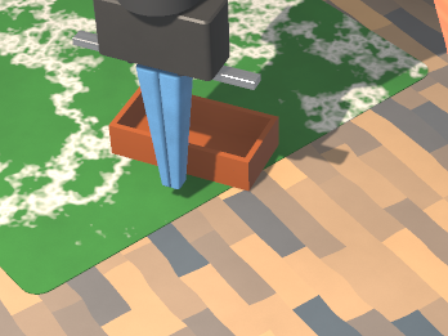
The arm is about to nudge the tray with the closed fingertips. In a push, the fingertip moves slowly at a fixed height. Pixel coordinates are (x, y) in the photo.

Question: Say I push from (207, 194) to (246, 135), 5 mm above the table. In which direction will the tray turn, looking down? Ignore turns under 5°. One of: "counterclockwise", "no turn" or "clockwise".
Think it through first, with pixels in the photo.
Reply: In the photo, it goes mostly up.
The center of mass is at (194, 138). Projected to the push's height, it's at (195, 143).
The push's line passes right of the center of mass.
Pushing up, right of the center of mass, turns it counterclockwise.
Answer: counterclockwise
